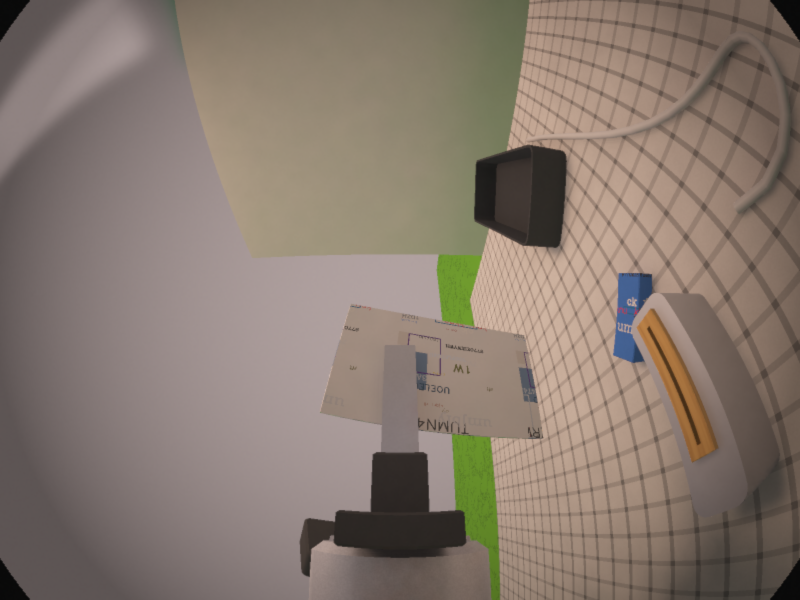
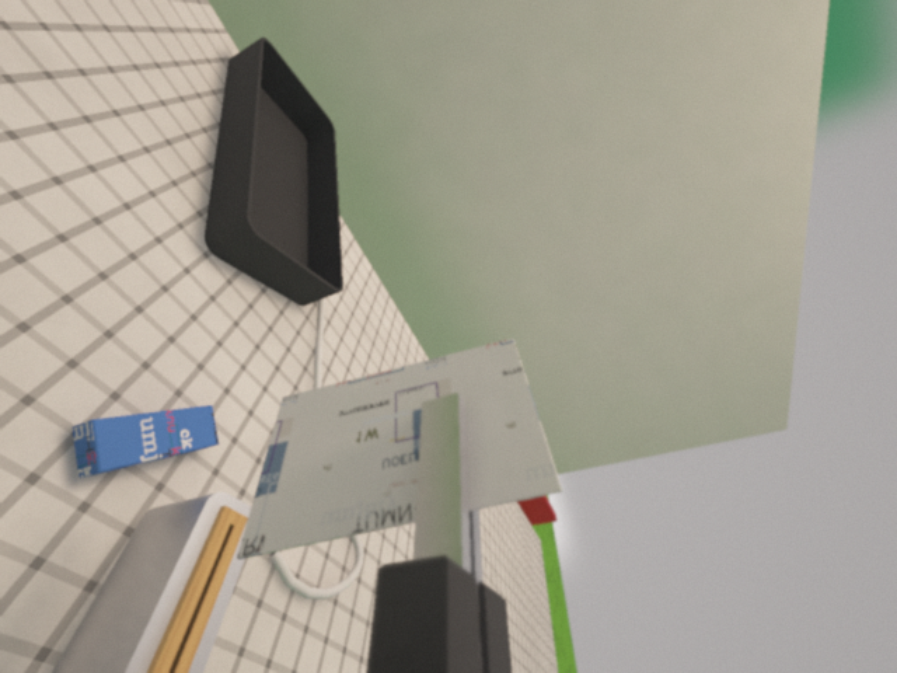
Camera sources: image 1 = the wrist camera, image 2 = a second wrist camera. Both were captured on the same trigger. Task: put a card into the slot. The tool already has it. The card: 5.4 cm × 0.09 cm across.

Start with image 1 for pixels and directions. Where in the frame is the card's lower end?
[534, 382]

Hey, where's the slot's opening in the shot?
[674, 381]

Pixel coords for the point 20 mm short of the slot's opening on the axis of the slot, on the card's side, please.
[644, 389]

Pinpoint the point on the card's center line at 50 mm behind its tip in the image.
[425, 367]

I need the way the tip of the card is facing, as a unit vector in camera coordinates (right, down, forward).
[0.98, 0.18, 0.04]

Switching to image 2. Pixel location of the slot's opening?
[199, 605]

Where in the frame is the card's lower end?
[263, 465]

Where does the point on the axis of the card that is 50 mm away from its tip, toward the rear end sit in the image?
[415, 429]

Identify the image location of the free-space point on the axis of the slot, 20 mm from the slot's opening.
[242, 599]

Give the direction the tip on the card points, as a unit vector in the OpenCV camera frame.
[-0.96, 0.25, 0.11]

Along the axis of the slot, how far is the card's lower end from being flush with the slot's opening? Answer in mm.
47.1 mm

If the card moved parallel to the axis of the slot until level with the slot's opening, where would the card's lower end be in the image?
[158, 492]

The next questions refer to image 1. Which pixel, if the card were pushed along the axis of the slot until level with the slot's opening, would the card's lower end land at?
[612, 372]

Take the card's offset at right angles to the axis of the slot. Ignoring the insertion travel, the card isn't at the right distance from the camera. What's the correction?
Bring it closer to the camera.

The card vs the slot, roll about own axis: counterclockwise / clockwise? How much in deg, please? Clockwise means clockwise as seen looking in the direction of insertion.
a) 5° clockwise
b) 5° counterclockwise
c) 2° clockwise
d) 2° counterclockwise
d

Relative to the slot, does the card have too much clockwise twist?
No.

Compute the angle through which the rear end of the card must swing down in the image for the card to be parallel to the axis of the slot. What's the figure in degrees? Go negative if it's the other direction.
9

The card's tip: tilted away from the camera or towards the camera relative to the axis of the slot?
away

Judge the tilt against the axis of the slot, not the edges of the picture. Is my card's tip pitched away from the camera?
Yes.
